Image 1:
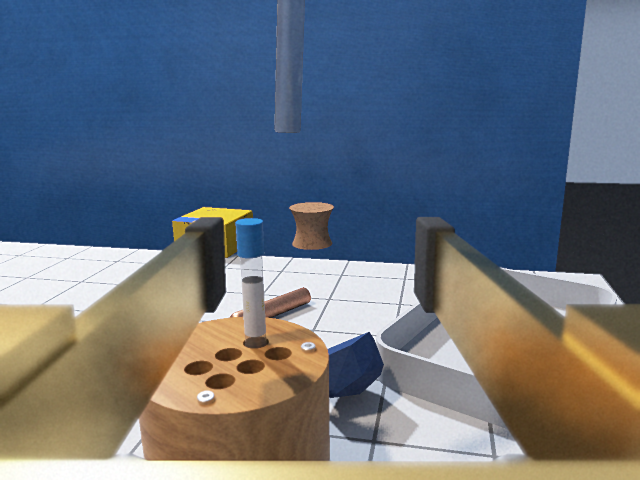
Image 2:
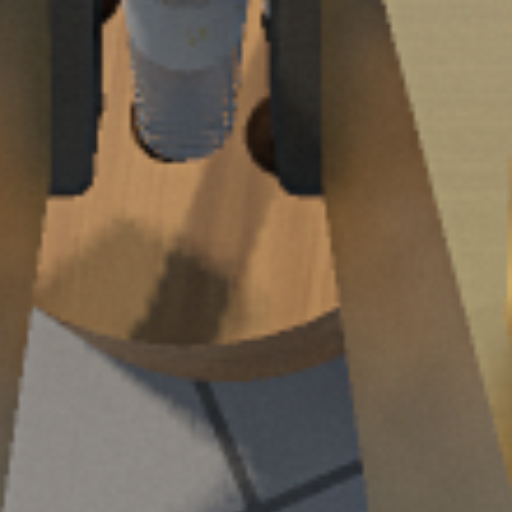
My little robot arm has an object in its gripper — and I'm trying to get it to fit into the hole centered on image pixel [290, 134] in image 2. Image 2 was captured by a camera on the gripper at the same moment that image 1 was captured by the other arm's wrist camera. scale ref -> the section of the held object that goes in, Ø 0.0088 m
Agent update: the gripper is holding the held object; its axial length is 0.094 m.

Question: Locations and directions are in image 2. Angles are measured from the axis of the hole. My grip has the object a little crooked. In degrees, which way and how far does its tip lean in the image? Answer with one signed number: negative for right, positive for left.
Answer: 5°

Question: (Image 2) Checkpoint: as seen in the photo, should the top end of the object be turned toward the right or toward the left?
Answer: left

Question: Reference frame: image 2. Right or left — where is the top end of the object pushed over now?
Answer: It is pushed over to the right.

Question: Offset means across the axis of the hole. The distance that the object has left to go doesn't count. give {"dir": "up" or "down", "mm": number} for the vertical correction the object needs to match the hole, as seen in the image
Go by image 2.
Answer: {"dir": "up", "mm": 12.0}

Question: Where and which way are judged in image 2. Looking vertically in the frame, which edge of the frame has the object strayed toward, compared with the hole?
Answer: The bottom edge

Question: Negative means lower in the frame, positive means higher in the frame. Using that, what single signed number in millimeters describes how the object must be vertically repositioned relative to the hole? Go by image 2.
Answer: +12.0 mm

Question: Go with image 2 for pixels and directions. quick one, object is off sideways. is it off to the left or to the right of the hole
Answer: to the left

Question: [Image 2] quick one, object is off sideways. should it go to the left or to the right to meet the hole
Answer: to the right

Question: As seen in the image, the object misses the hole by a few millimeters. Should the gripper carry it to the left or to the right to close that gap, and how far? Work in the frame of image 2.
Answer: To the right, 4.2 mm
